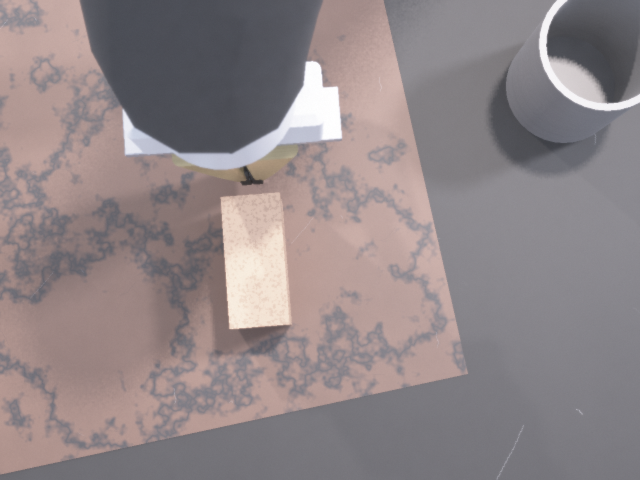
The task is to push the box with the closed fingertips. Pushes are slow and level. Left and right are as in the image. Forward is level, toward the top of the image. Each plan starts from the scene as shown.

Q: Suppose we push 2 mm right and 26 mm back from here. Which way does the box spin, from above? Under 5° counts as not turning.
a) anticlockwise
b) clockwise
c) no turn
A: c

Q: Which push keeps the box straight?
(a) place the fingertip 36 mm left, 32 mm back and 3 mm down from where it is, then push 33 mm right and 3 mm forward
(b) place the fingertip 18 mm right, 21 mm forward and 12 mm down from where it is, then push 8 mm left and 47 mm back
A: (b)

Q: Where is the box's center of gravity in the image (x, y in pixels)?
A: (257, 263)
